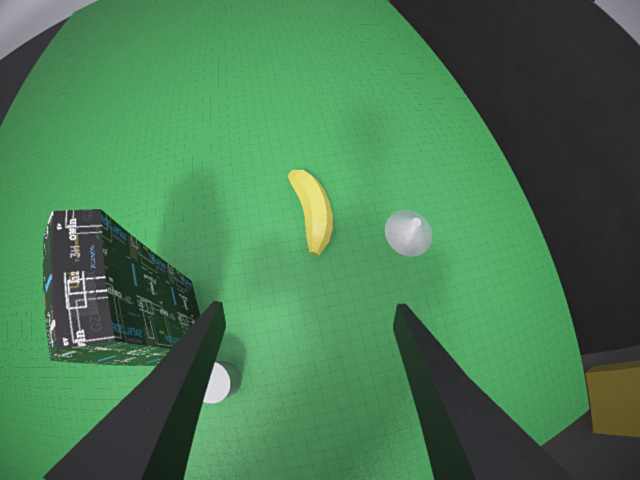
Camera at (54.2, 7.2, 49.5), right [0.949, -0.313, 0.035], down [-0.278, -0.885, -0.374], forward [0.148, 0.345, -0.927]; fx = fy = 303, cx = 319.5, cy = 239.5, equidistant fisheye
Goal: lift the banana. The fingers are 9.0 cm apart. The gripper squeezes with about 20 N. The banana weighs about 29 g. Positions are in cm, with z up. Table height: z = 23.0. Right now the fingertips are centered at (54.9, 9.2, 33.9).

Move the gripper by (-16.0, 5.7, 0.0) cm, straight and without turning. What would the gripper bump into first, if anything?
The carton

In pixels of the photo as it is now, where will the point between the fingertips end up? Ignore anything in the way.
(58, 289)

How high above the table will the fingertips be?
10.9 cm
